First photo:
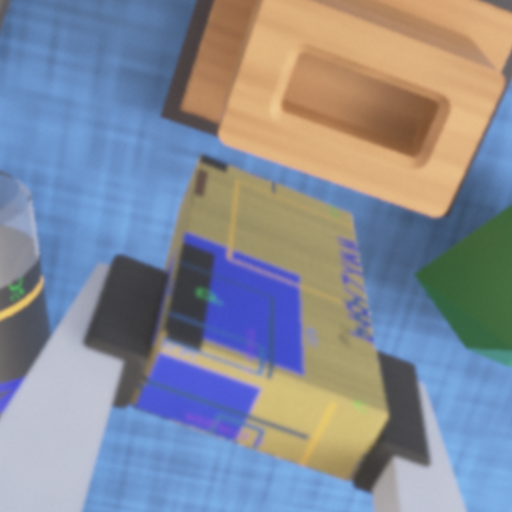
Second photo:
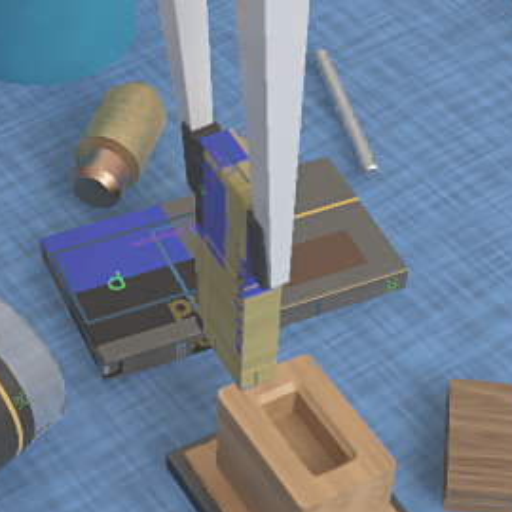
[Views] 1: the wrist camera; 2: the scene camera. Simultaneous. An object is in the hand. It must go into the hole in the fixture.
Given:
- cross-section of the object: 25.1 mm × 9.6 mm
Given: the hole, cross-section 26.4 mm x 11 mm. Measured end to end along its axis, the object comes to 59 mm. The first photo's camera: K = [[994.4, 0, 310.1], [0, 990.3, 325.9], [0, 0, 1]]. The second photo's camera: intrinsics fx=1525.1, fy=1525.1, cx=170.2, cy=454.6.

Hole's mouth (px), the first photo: [360, 108]
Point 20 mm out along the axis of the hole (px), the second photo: [309, 375]

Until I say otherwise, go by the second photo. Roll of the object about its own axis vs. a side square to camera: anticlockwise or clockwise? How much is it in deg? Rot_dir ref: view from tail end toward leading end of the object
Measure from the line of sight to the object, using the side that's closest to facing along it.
Anticlockwise, 28°

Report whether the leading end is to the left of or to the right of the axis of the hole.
Left

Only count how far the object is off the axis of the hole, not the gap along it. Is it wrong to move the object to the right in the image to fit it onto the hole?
No
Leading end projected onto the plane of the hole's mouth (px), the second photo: [233, 416]
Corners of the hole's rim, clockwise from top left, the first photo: [299, 52], [442, 105], [417, 162], [277, 112]
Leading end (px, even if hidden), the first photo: [266, 209]
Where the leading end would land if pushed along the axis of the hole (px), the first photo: [267, 159]

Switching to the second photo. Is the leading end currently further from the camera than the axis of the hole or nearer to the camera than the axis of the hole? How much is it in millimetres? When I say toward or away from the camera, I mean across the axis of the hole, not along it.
Further, 2.4 mm

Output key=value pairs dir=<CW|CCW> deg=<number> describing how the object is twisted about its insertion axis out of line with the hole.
dir=CW deg=3

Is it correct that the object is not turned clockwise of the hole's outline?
No

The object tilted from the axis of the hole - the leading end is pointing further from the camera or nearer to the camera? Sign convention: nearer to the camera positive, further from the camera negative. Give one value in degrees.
0
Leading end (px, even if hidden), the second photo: [235, 351]
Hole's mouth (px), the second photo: [305, 427]
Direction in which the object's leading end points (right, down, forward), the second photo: [0.01, 0.62, 0.79]
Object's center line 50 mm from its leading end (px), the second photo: [239, 196]
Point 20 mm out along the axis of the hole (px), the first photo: [369, 143]
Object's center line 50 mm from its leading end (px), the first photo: [261, 371]
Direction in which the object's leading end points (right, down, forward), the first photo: [-0.03, -0.46, 0.89]
